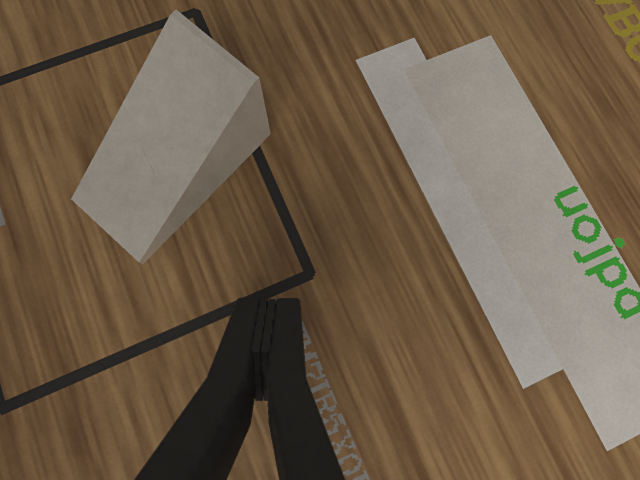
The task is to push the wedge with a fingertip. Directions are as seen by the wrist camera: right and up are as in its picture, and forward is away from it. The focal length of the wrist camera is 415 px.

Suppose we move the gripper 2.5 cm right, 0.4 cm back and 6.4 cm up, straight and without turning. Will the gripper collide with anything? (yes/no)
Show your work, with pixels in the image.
Path of the gripper's tip: (269, 322) to (362, 79)
Height above the table: 0.6 cm to 2.3 cm
Nothing is in the way.
Answer: no

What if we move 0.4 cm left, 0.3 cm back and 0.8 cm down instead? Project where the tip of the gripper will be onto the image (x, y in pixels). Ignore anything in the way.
(254, 354)
